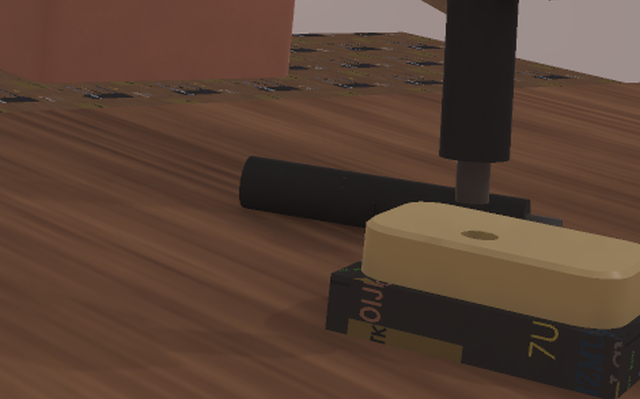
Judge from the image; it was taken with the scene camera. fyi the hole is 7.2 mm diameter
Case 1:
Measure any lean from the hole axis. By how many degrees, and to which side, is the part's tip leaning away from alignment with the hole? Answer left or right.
3 degrees, right

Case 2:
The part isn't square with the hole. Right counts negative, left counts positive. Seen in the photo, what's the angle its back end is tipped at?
3°

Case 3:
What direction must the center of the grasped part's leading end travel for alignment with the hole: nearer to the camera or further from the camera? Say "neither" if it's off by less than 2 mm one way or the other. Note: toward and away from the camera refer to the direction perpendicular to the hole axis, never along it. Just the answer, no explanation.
Further

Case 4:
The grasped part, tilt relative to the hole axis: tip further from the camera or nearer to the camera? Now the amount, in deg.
3 degrees nearer
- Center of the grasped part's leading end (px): (471, 201)
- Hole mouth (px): (479, 235)
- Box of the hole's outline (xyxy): [460, 230, 498, 240]
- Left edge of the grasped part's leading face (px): (454, 200)
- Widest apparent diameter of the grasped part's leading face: 34 px
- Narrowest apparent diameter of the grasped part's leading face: 5 px
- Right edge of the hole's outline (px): (498, 237)
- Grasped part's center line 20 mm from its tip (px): (477, 94)
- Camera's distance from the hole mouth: 33.3 cm
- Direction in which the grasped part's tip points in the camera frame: [-0.04, 1.00, 0.08]
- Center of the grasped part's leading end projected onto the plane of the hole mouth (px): (467, 242)
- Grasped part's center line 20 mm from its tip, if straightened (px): (484, 95)
